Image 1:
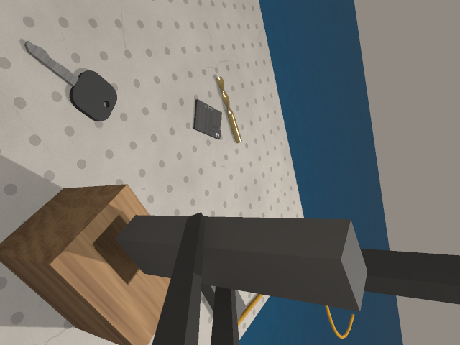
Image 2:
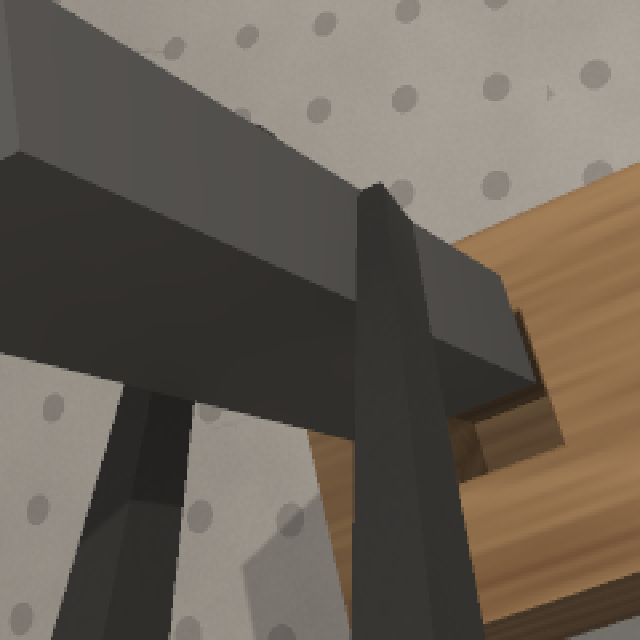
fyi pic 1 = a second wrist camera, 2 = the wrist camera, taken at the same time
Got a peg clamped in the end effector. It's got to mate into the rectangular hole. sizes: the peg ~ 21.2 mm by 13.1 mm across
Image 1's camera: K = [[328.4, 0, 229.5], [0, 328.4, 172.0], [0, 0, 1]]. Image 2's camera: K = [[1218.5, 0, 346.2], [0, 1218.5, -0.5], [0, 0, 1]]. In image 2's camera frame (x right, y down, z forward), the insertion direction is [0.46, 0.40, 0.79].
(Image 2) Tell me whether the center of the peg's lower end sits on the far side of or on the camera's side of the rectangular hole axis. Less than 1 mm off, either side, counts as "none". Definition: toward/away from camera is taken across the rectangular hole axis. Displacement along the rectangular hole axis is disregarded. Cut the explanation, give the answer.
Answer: far side

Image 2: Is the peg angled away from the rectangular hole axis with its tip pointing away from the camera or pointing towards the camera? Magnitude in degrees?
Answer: 0.0°

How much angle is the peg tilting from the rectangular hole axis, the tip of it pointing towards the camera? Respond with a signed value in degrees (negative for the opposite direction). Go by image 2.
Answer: 0.0

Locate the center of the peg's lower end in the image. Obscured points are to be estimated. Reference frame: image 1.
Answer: (139, 244)

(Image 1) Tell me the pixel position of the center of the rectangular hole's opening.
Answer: (123, 249)

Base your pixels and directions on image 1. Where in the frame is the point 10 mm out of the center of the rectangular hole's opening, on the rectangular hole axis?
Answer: (139, 251)

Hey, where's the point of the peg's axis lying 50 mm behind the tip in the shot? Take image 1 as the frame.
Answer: (239, 254)

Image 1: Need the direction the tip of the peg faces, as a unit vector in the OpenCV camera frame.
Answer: [-0.81, 0.06, 0.58]

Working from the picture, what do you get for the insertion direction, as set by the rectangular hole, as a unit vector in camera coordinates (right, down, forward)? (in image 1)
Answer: [-0.81, 0.06, 0.58]

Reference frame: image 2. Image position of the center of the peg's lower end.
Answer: (438, 361)

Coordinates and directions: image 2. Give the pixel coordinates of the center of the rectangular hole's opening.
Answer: (448, 411)

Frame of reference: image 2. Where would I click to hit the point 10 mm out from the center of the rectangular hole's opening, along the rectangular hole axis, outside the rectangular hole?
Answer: (413, 399)

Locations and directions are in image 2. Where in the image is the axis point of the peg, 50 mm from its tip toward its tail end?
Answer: (204, 263)

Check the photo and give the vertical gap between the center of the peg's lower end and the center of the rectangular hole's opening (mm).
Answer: 4 mm

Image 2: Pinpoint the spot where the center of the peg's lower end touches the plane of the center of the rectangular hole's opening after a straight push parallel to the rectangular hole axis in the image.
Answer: (451, 366)

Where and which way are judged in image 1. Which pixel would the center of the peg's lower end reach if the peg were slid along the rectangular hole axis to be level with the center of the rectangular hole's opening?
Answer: (133, 243)

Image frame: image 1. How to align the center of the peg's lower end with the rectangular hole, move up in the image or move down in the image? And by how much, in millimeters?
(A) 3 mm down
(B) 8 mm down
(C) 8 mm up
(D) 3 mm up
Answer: A

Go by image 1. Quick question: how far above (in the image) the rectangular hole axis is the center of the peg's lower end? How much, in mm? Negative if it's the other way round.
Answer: 3

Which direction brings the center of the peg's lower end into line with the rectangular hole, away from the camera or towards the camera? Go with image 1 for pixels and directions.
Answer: towards

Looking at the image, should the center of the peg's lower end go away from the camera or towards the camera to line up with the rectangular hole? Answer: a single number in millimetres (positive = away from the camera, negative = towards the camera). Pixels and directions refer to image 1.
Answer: -4
